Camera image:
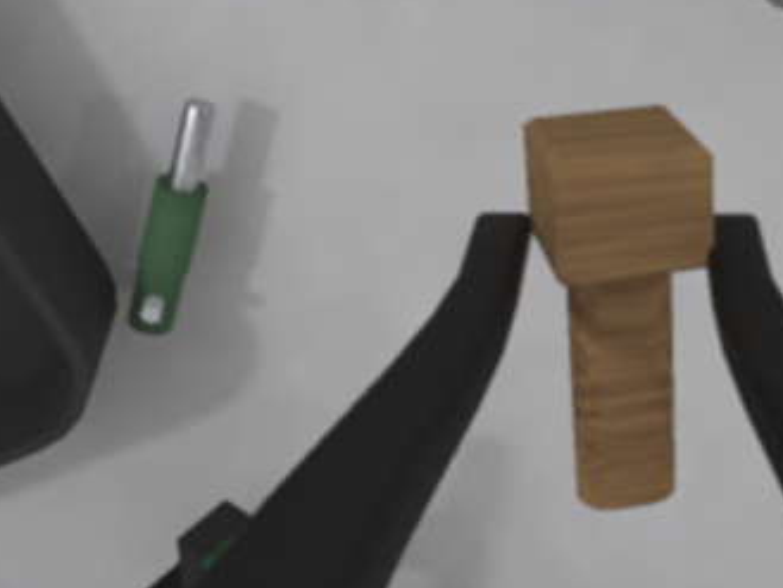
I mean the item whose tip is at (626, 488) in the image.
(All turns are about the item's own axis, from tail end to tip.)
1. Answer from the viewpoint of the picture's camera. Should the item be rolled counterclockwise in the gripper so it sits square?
No

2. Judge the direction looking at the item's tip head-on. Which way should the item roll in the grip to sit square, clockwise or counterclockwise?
Counterclockwise

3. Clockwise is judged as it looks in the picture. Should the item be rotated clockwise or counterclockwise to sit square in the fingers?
Clockwise
